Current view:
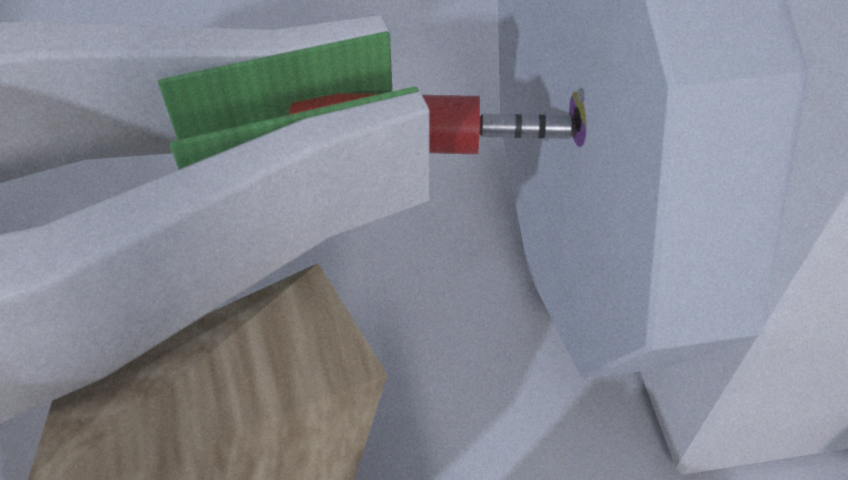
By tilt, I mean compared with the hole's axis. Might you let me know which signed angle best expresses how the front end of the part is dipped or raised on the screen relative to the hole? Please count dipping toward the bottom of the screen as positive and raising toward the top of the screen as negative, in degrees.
+8°
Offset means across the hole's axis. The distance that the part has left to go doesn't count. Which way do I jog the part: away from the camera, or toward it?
toward
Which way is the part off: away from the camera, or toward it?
away
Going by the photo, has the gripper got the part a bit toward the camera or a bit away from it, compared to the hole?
A bit away from the camera, 1.1 mm.
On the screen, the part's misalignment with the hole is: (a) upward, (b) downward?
(b) downward
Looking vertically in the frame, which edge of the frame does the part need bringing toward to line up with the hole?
The top edge
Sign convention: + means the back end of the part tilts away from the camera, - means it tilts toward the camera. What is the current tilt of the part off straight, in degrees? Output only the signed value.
+8
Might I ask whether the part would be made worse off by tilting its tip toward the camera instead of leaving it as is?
Yes
